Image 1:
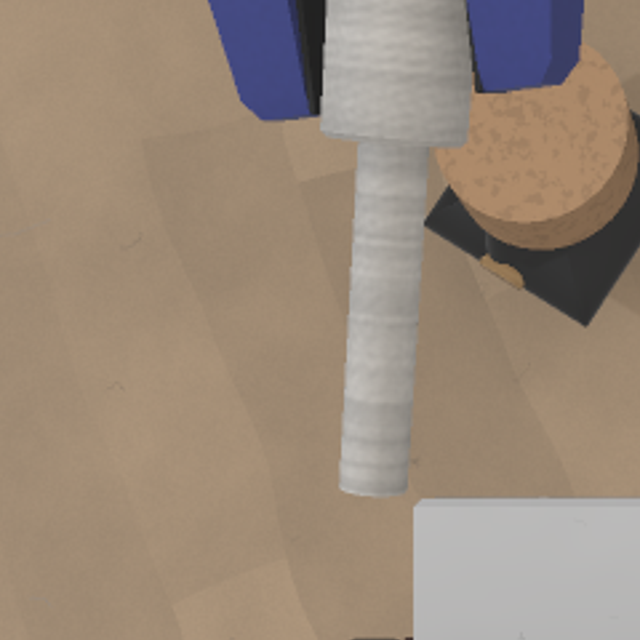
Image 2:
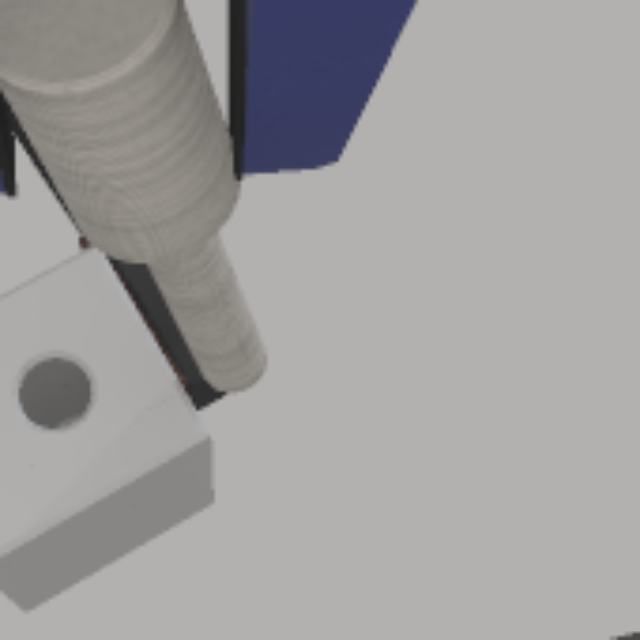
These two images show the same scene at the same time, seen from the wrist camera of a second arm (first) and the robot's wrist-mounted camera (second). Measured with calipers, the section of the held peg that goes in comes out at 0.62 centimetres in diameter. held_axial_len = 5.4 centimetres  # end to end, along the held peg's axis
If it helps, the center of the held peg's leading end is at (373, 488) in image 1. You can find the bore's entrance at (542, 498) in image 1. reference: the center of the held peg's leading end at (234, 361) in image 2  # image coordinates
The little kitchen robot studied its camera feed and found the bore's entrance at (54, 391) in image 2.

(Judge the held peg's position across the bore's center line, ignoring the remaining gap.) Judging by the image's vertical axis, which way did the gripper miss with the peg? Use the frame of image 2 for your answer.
Up
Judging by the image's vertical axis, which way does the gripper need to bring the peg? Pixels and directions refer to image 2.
Down
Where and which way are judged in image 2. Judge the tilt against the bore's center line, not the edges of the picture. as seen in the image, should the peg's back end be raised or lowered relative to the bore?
it should be lowered.
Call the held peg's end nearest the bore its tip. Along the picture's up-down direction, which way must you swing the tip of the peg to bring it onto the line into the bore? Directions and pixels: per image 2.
Upward
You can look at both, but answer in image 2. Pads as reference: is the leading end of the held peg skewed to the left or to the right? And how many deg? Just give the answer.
11° right
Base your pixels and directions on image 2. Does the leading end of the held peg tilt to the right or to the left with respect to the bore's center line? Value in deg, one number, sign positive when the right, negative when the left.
11
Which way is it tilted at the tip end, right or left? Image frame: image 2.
right
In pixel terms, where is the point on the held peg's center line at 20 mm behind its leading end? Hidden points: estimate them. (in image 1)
(386, 268)
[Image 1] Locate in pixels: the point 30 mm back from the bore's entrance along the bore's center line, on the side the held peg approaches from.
(542, 155)
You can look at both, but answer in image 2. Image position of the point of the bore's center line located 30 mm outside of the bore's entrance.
(10, 290)
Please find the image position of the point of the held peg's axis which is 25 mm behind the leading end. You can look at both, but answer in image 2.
(174, 229)
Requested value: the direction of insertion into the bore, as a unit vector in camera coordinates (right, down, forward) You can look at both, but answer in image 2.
[0.00, 0.35, 0.94]
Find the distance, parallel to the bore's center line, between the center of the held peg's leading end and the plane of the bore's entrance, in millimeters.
1 mm
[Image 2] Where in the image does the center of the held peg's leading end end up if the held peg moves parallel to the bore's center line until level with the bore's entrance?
(233, 364)
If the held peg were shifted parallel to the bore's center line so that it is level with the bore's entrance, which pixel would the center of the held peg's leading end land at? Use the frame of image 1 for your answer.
(373, 497)
